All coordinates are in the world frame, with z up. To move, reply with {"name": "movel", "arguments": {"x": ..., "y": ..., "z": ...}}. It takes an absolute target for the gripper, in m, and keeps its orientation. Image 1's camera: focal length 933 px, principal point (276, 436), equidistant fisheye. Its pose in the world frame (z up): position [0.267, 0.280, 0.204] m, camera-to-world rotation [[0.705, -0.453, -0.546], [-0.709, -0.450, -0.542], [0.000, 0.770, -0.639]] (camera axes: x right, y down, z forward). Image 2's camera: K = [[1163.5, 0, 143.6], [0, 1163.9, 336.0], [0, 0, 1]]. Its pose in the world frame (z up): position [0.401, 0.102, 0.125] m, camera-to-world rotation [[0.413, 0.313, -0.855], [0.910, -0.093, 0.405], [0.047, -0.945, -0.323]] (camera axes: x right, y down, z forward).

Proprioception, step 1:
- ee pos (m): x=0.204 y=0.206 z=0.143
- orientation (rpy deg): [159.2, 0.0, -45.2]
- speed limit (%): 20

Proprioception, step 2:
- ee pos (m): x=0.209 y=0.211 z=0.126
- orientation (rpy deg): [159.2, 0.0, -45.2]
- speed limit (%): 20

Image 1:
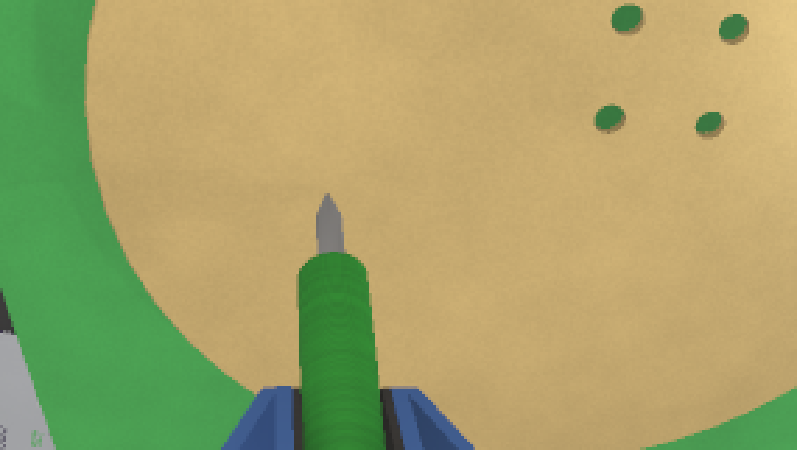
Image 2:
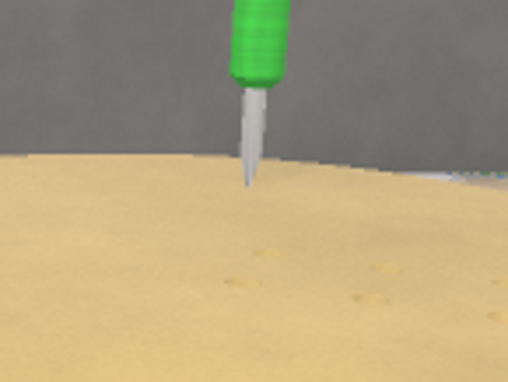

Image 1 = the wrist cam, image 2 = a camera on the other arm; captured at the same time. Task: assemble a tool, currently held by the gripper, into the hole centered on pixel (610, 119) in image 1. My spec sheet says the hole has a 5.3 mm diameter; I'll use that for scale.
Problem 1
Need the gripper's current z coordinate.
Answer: 0.126
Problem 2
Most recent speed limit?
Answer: 20%
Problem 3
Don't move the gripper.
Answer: {"name": "movel", "arguments": {"x": 0.209, "y": 0.211, "z": 0.126}}
